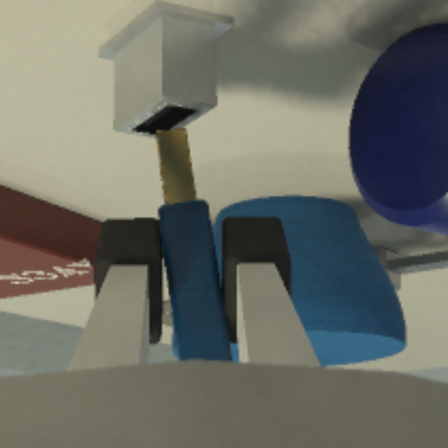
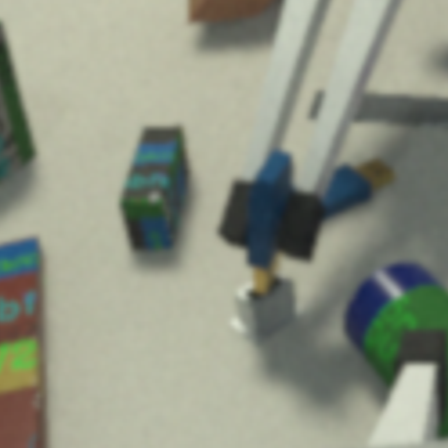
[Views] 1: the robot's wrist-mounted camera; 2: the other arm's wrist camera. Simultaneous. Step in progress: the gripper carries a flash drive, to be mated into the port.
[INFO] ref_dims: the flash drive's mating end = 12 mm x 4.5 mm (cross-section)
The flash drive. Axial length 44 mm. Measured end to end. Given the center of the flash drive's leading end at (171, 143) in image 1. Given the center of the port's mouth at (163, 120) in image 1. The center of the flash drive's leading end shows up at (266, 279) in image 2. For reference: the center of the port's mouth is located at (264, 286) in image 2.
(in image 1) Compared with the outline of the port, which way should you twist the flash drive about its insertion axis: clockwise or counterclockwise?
Twist it clockwise.

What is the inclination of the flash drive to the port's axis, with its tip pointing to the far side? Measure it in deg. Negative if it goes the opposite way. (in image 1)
1

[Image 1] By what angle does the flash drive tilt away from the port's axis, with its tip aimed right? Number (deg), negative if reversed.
-8

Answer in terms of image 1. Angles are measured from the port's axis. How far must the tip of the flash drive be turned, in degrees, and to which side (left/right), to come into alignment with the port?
8 degrees, right

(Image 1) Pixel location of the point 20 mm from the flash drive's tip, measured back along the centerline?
(191, 271)

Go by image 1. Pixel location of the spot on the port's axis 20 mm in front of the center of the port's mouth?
(164, 249)

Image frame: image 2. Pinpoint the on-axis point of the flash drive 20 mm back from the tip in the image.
(269, 230)

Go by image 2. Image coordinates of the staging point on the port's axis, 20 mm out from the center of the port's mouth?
(257, 237)

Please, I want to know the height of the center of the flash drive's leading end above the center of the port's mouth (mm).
3.6

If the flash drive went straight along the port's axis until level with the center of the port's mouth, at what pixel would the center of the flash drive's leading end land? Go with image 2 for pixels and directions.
(267, 287)

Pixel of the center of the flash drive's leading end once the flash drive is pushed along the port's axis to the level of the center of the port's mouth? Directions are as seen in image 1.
(171, 120)

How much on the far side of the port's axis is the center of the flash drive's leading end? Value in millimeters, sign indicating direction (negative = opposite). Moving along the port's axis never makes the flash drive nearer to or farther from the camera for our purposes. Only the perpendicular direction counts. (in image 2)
-0.6
